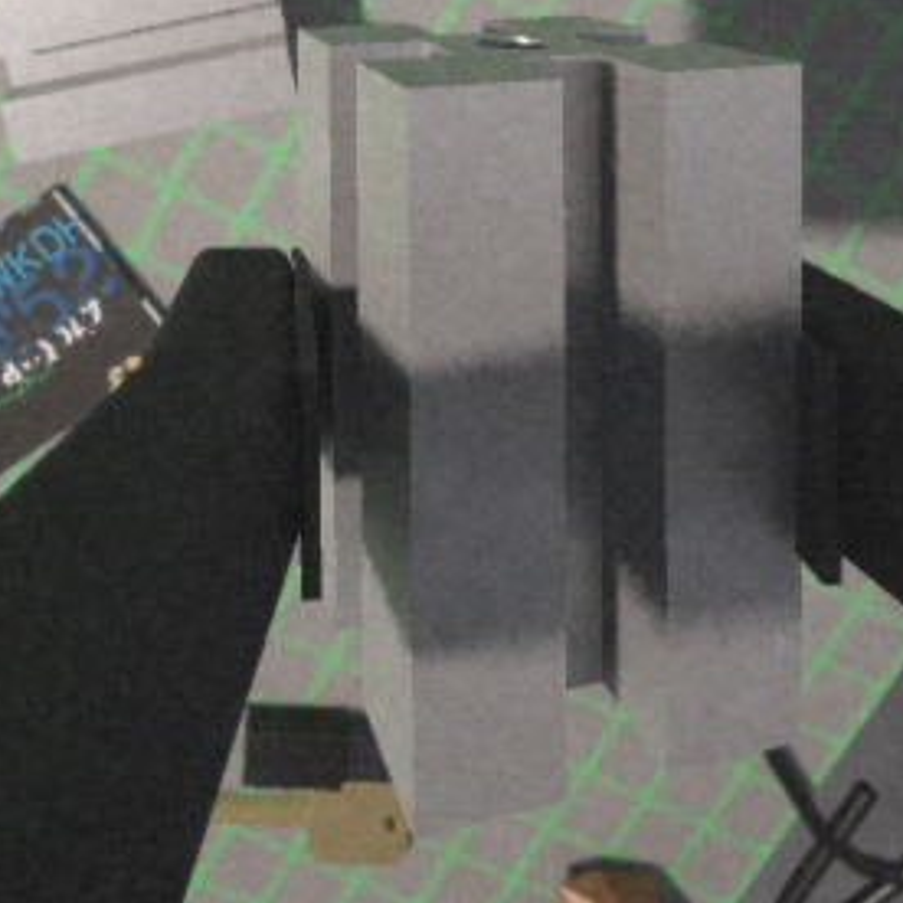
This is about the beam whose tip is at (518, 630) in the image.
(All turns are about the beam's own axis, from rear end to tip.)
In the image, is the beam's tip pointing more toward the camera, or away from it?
Away

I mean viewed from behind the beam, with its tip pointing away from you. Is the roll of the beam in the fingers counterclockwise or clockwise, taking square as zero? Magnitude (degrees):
Counterclockwise, 12°

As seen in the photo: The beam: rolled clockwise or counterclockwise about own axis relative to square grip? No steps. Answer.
Counterclockwise
